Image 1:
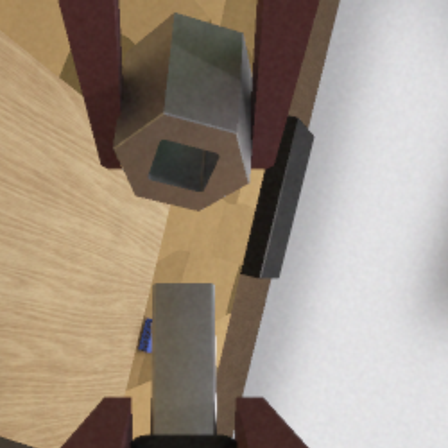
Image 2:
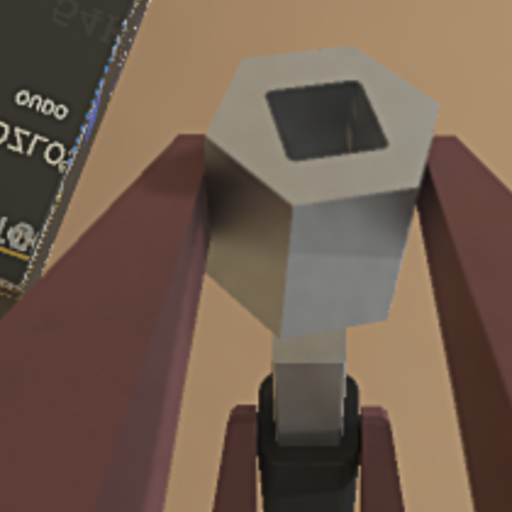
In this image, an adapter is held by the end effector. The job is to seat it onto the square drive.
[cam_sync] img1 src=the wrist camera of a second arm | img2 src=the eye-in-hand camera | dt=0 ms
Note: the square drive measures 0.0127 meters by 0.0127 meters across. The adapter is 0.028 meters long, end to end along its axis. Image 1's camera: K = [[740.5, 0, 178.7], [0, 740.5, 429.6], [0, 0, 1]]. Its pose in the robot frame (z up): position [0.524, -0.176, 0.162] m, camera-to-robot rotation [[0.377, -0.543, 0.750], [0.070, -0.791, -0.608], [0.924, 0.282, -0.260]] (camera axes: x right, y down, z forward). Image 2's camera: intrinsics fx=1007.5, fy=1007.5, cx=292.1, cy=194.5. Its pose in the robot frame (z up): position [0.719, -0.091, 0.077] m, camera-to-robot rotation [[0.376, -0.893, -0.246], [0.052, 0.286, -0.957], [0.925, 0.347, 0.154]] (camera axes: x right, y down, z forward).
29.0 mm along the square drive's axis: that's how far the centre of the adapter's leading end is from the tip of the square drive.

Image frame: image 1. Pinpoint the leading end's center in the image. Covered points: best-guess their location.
(182, 167)
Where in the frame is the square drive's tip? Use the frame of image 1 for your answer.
(183, 297)
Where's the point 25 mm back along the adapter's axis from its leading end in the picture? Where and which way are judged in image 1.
(190, 79)
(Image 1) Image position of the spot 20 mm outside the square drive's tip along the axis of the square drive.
(183, 215)
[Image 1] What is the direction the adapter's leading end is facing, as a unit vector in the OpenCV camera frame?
[-0.08, 0.93, -0.37]
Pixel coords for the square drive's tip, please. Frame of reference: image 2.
(309, 330)
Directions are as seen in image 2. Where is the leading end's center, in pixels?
(308, 257)
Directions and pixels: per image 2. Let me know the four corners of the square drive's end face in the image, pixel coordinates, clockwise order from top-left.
(273, 298), (345, 299), (346, 363), (271, 363)
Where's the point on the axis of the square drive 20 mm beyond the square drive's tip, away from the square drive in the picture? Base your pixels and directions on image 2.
(309, 265)
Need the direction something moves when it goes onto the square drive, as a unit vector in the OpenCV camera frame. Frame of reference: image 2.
[0.01, 0.62, 0.79]
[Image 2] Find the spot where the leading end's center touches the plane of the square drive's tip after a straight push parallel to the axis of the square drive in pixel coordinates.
(308, 354)
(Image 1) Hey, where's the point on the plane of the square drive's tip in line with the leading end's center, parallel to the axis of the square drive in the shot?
(183, 287)
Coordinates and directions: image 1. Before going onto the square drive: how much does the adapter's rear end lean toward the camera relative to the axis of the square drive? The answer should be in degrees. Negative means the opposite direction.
-4
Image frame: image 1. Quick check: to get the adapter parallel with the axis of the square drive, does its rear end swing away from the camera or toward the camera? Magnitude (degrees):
Toward, 4°
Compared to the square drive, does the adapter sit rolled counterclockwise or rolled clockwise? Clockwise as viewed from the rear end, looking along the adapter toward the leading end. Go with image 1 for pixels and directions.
Counterclockwise
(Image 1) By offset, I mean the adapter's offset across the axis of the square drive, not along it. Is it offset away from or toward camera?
Toward
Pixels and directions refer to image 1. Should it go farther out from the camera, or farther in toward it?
Farther out from the camera, 4.6 mm.
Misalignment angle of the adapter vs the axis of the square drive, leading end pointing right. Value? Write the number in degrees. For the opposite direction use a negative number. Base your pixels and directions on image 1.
-4
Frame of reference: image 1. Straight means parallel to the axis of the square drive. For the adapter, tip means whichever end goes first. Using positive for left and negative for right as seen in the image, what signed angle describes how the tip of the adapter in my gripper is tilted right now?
4°
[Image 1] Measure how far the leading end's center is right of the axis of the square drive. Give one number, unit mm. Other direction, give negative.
-0.1
